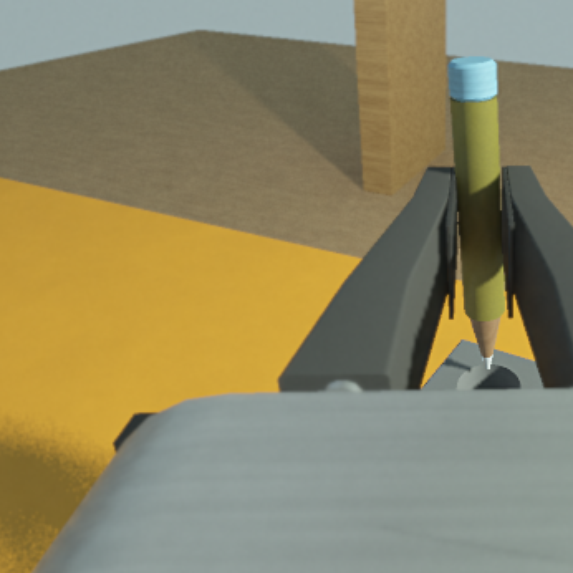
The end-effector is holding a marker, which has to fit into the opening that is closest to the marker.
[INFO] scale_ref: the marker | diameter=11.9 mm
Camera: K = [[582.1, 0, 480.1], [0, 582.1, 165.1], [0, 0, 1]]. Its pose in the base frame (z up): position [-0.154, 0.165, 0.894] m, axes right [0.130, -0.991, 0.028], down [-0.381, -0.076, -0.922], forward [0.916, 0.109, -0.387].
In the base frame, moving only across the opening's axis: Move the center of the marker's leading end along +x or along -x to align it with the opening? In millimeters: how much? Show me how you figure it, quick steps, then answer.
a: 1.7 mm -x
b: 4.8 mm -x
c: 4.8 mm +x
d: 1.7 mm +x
Move right ≈ 0.1 mm, along [0.14, -0.99, 0.05]
Move to the far side ≈ -4.9 mm, along [0.99, 0.13, -0.04]
x: 0.1 × 0.14 + -4.9 × 0.99 = -4.8 mm
Answer: b
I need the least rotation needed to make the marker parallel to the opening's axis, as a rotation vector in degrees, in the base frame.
[1, 0, 0]
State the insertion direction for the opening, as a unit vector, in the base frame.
[-0.03, -0.06, -1.00]
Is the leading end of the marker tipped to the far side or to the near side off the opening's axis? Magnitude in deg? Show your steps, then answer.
Leading end at [487, 368]
50 mm back along its center line: [479, 218]
If it were straight, that would be at [483, 218]
The difference has a component of 0.0 px to the far side
At about 1.61 px/mm, that's 0.0 / 1.61 = 0.0 mm
Its back end leans asin(0.0 / 50) = 0° that way
Answer: 0°
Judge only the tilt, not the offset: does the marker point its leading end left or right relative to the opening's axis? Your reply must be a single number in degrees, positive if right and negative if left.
1
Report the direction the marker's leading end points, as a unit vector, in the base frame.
[-0.03, -0.08, -1.00]
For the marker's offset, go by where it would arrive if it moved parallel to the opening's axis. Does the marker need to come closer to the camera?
Yes.
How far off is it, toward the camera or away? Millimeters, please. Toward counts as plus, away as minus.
-4.9 mm
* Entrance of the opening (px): [488, 385]
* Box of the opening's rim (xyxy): [456, 364, 520, 409]
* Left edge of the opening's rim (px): [456, 386]
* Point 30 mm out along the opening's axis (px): [486, 299]
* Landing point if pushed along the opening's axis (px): [487, 374]
